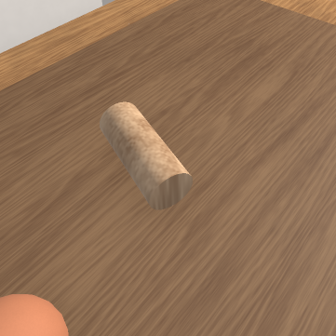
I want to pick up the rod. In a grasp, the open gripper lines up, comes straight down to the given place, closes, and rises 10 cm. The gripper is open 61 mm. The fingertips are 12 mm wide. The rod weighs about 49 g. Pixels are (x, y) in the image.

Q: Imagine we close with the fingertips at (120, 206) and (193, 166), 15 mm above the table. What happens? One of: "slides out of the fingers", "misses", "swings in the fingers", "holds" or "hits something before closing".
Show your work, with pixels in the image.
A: Way in: clear.
The fingers overlap it by 20 mm from their tips.
Width at the pads: 35 mm
Once gripped, the pads press on it about 5° from head-on.
Weight: about 49 g
Center of mass: (142, 152), 31 mm horizontally from the middle of where it's gripped
The pads can hold that.
Answer: holds
